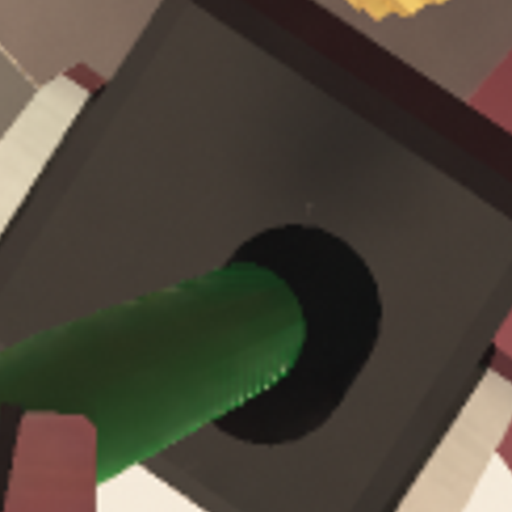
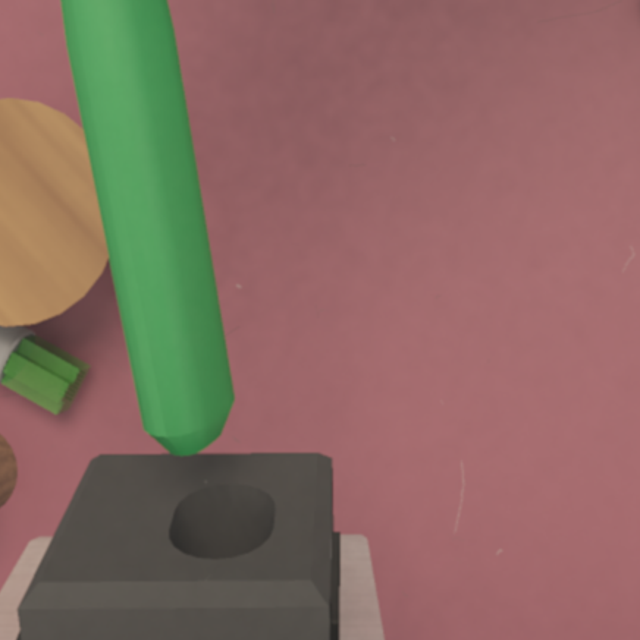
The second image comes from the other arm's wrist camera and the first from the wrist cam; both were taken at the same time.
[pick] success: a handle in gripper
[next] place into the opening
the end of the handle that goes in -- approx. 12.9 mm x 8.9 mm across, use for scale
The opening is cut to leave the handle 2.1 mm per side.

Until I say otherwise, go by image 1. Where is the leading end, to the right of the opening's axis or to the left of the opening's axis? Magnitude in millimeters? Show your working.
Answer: Leading end at (230, 335), opening at (281, 334)
Gap along the axis ≈ 11.3 mm
Pushed straight in, it lands at (249, 311)
Its miss has a component of 32.1 px left
Scale that way ≈ 12.98 px/mm
Offset = 32.1 / 12.98 = 2.5 mm
Final answer: 2.5 mm left
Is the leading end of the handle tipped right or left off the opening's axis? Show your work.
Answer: Leading end at (230, 335)
30 mm back along its center line: (125, 383)
If it were straight, that would be at (166, 411)
The difference has a component of 42.1 px left
At about 15.93 px/mm, that's 42.1 / 15.93 = 2.6 mm
Its rear end leans asin(2.6 / 30) = 5° that way, so its leading end points right
Final answer: right
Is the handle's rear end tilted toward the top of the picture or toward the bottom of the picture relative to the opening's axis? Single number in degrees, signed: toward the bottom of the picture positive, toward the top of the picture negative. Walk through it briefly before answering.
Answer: Leading end at (230, 335)
30 mm back along its center line: (125, 383)
If it were straight, that would be at (166, 411)
The difference has a component of 26.4 px toward the top of the picture
At about 16.51 px/mm, that's 26.4 / 16.51 = 1.6 mm
Its rear end leans asin(1.6 / 30) = 3° that way, so its leading end points toward the bottom of the picture
Final answer: -3
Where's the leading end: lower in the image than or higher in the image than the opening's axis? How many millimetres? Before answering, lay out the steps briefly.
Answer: Leading end at (230, 335), opening at (281, 334)
Gap along the axis ≈ 11.3 mm
Pushed straight in, it lands at (249, 311)
Its miss has a component of 22.3 px toward the top of the picture
Scale that way ≈ 13.37 px/mm
Offset = 22.3 / 13.37 = 1.7 mm
Final answer: 1.7 mm higher
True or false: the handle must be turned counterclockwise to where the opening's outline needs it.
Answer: True
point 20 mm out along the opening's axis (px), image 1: (249, 380)
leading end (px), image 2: (194, 440)
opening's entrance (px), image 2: (223, 519)
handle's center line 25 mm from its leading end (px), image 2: (160, 249)
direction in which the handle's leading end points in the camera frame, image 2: [0.11, 0.94, 0.32]
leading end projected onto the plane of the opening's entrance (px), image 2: (199, 519)
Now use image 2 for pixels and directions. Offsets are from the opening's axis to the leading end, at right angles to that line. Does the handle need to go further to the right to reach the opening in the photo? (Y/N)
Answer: Y
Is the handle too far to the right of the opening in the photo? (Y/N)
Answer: N
